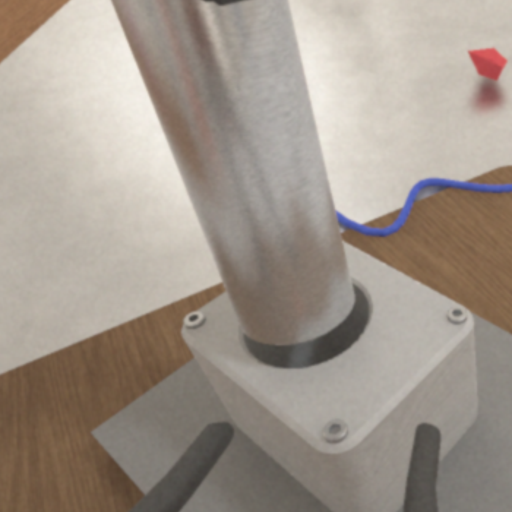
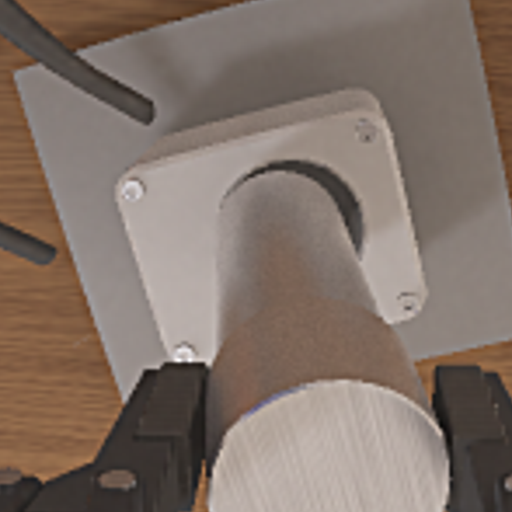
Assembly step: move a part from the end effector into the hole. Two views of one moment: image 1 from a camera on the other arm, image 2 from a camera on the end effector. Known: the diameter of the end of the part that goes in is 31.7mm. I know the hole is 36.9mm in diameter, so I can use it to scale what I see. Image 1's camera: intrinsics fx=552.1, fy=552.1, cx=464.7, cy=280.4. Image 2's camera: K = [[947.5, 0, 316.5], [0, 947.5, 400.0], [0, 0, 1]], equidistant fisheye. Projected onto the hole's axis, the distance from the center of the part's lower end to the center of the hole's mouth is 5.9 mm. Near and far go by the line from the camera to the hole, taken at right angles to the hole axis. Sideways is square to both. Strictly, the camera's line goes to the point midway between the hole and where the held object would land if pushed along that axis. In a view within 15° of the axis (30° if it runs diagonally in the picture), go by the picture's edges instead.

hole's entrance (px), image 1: (306, 315)
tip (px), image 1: (299, 311)
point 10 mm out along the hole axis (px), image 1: (297, 291)
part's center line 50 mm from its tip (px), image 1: (247, 142)
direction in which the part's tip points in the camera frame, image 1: [0.06, 0.80, 0.59]
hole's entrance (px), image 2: (291, 231)
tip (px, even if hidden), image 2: (278, 230)
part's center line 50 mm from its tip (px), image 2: (294, 311)
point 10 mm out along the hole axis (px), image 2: (290, 242)
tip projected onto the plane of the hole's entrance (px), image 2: (279, 224)
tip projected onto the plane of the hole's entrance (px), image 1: (304, 325)
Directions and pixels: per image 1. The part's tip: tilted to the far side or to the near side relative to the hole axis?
near side
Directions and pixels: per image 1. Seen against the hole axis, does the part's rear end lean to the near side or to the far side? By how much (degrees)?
far side, 7°
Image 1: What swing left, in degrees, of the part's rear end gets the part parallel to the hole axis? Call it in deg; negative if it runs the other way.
2
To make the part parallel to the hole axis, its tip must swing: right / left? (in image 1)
right
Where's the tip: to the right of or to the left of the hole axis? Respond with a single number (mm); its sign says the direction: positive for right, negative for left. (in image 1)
-1
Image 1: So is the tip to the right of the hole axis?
no
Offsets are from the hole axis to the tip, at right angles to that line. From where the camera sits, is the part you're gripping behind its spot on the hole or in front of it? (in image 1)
In front
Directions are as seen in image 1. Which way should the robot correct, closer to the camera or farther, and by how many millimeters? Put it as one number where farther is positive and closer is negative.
+4 mm
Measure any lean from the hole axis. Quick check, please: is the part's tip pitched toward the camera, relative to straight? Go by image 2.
Yes
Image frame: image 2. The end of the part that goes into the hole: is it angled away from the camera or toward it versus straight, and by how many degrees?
Toward the camera, 3°
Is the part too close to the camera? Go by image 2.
Yes.
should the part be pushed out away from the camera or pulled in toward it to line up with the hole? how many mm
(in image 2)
pushed out away from the camera, 2 mm
